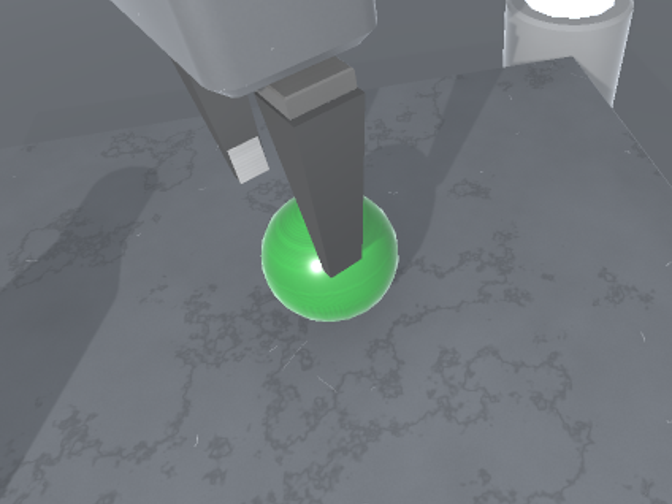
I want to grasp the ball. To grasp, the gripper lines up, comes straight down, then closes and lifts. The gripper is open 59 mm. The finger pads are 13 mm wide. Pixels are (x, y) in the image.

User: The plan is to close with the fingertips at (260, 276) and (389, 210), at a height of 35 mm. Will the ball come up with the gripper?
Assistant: Yes.
